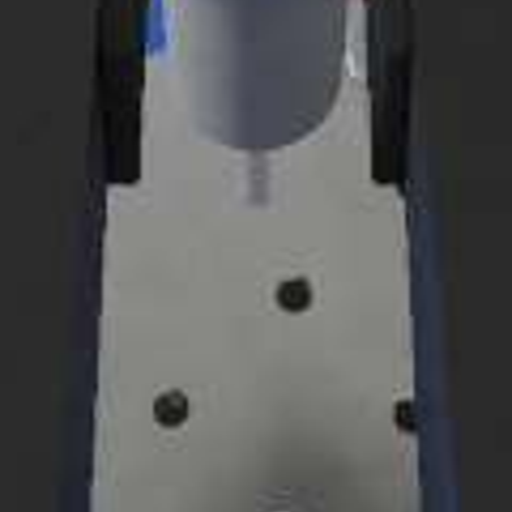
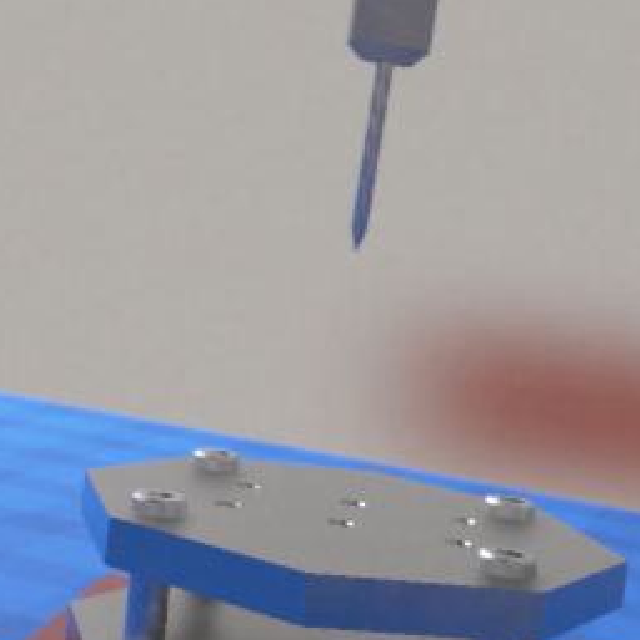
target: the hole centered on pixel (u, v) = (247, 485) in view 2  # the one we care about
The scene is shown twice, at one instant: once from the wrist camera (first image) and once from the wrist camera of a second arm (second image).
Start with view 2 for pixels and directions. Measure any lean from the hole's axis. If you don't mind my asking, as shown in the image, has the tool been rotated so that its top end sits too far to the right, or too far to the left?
Its top end sits 2.2° too far to the right.
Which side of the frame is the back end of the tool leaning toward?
Right
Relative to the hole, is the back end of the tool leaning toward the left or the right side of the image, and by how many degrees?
Toward the right side, 2.2 degrees
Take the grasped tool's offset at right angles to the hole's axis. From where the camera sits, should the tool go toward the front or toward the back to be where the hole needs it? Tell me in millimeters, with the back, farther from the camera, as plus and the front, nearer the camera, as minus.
+2.1 mm
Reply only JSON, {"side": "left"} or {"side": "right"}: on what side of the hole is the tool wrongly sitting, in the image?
{"side": "right"}
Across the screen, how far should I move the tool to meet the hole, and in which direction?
10.5 mm to the left
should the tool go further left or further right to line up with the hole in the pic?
further left
